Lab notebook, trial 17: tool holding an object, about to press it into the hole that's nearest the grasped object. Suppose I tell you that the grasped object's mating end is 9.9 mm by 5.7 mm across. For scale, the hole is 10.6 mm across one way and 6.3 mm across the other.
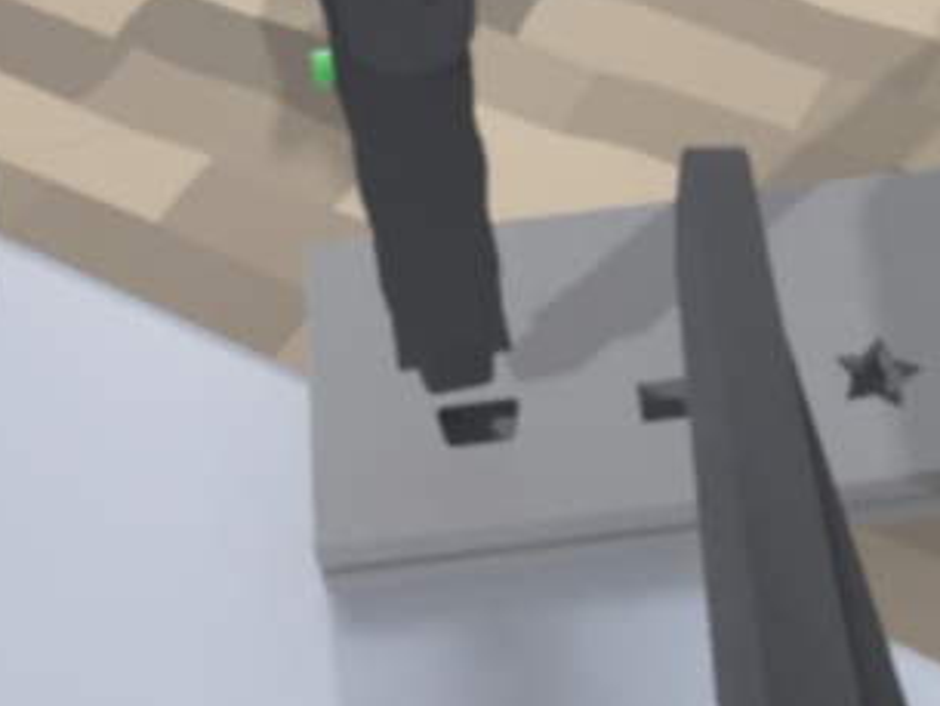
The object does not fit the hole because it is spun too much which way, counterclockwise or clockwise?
counterclockwise

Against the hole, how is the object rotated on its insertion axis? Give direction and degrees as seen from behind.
Anticlockwise 4°

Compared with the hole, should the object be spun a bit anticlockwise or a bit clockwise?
clockwise

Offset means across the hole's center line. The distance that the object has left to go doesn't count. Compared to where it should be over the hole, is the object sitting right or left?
left

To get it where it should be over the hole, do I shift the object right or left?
right
